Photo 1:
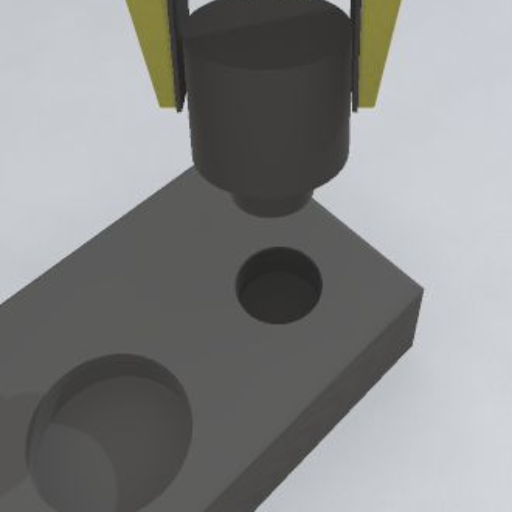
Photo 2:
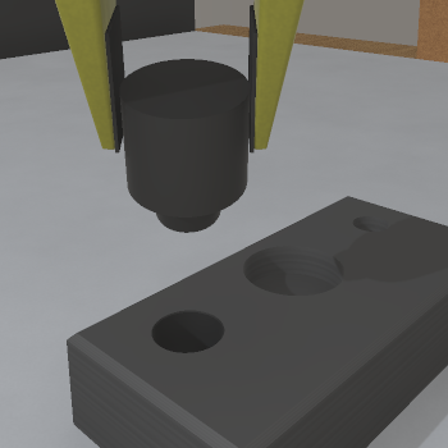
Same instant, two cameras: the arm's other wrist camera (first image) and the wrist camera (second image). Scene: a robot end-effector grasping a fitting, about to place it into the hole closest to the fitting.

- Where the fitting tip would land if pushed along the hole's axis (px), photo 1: [274, 284]
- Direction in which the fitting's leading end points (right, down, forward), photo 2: [0.00, 0.88, 0.48]
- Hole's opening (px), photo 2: [188, 330]
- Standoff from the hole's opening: 28.7 mm
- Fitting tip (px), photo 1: [271, 191]
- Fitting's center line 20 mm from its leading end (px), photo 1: [269, 87]
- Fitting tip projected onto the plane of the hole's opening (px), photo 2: [191, 330]
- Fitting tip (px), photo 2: [188, 212]
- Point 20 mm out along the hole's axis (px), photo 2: [185, 249]
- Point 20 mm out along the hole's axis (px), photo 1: [277, 222]
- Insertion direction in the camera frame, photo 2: [0.02, 0.97, 0.24]
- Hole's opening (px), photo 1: [278, 284]
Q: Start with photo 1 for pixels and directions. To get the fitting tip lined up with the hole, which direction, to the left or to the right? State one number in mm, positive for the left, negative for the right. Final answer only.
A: -0.9
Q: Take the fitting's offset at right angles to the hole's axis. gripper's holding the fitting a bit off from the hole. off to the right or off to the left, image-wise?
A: to the left
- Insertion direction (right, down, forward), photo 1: [-0.02, 0.72, 0.69]
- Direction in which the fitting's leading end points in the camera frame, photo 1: [0.00, 0.88, 0.48]
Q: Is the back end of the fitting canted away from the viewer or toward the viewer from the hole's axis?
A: Away
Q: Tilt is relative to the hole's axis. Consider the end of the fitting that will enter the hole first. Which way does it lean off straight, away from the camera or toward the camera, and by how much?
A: Toward the camera, 15°
